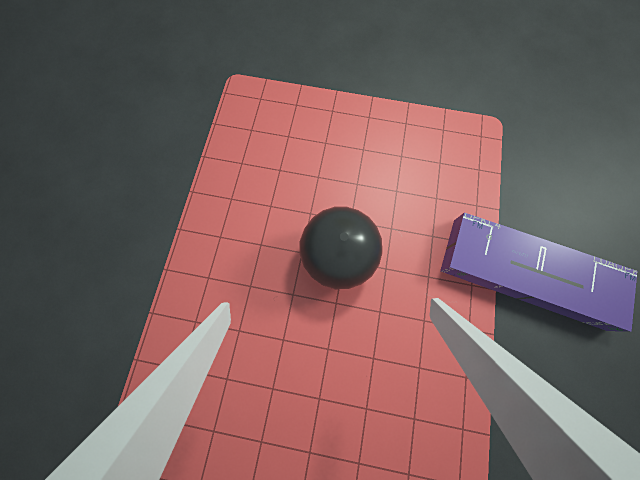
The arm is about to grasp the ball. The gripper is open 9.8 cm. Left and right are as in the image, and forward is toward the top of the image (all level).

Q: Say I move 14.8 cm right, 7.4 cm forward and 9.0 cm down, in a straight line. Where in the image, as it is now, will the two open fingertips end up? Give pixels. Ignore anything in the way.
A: (443, 225) and (558, 222)

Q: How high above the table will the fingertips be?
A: 4.2 cm

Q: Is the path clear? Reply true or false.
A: true

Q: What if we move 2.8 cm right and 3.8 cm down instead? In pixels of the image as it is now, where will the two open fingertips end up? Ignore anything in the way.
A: (293, 313) and (453, 310)

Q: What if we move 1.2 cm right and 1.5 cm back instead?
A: (251, 344) and (457, 339)

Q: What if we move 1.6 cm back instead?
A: (227, 345) and (432, 341)

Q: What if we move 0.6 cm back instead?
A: (229, 324) and (431, 319)
